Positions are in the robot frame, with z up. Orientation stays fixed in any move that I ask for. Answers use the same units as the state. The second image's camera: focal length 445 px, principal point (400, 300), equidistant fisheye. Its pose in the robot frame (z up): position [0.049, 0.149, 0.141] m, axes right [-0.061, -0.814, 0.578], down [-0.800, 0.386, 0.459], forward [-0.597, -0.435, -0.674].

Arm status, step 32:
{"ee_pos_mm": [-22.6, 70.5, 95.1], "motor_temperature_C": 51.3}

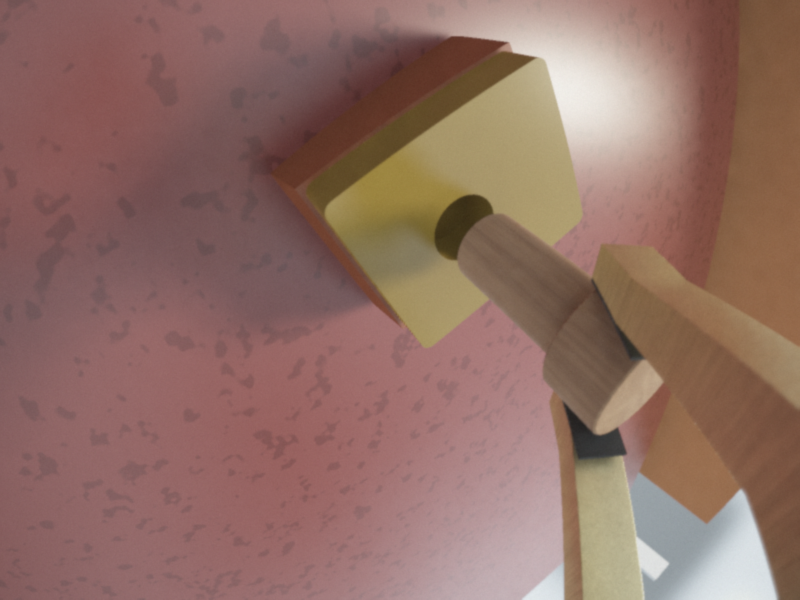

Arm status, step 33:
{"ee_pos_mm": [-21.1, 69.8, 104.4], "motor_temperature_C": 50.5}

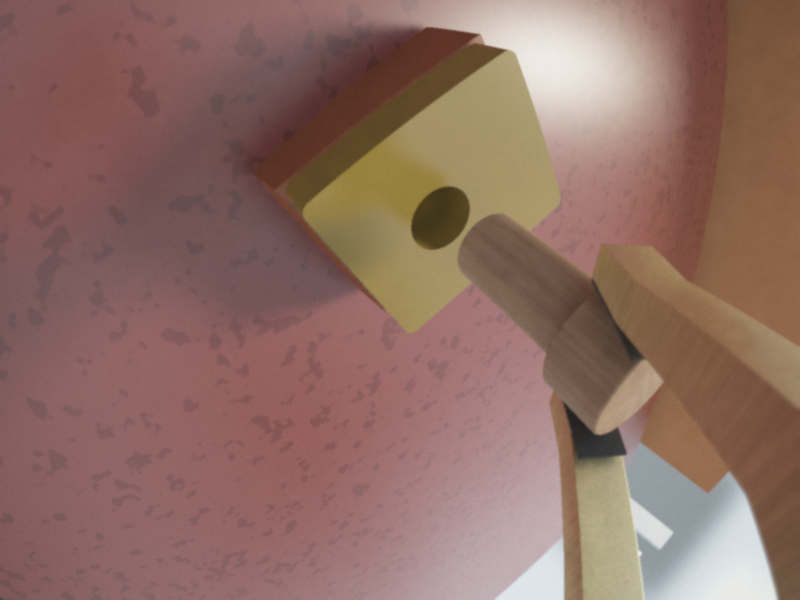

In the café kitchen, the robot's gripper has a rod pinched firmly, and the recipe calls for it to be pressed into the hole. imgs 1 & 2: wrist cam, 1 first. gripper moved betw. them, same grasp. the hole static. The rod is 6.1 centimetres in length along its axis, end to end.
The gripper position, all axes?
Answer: [-21.1, 69.8, 104.4]
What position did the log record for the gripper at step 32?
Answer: [-22.6, 70.5, 95.1]
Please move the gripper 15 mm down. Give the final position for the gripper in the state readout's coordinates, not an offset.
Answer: [-21.1, 69.8, 89.4]
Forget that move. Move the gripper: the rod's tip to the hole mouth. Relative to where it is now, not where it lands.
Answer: [2.8, 2.2, -19.0]
